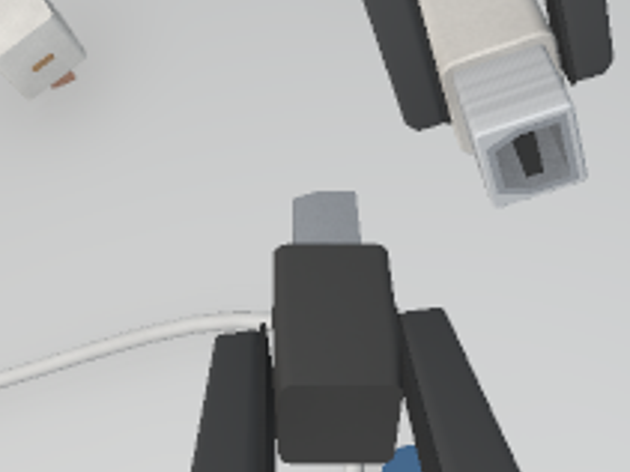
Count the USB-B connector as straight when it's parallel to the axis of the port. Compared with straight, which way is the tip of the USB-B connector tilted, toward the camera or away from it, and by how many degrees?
Away from the camera, 2°

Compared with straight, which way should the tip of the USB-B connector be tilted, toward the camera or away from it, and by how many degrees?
Toward the camera, 2°

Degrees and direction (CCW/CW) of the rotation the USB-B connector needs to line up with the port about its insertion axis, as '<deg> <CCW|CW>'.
20 CCW

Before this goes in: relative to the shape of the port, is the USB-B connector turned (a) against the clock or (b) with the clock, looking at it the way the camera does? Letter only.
b

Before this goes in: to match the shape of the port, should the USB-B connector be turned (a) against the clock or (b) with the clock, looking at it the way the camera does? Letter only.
a

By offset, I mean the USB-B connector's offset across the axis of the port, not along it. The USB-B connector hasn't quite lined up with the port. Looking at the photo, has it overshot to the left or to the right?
It has overshot to the left.

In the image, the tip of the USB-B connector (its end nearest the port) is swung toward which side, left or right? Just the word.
right

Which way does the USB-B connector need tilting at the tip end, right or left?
Left
